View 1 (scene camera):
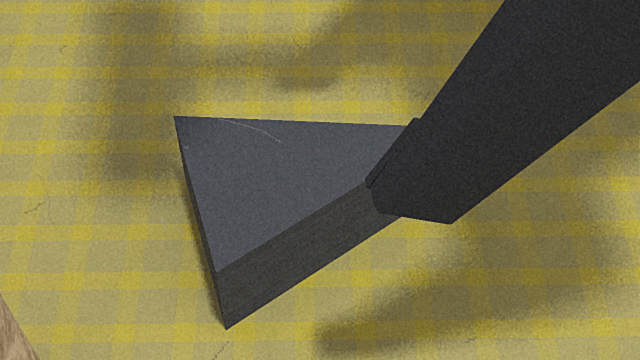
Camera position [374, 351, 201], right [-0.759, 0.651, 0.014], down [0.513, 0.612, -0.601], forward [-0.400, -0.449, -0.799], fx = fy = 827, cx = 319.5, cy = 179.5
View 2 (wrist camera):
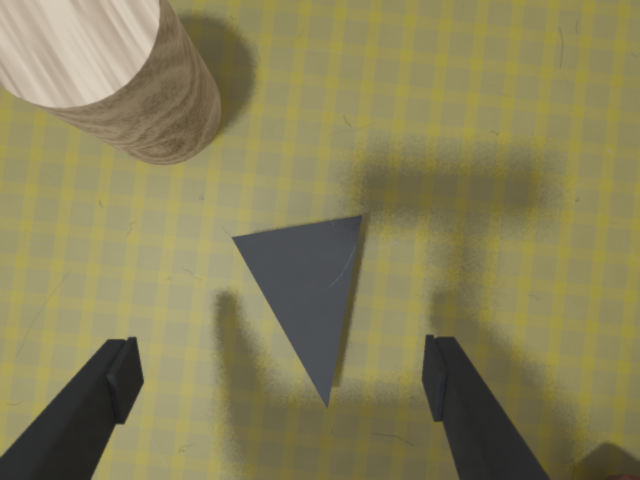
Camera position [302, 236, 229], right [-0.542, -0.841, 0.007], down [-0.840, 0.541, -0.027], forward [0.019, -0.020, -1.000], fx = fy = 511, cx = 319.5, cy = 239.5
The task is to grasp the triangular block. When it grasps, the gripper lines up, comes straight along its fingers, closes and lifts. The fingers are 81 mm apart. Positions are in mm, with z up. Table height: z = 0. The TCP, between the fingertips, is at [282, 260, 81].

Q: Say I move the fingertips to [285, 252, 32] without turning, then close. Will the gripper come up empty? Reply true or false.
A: true

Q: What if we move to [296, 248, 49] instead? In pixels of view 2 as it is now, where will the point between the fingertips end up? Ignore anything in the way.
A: [296, 284]

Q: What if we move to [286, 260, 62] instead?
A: [279, 334]
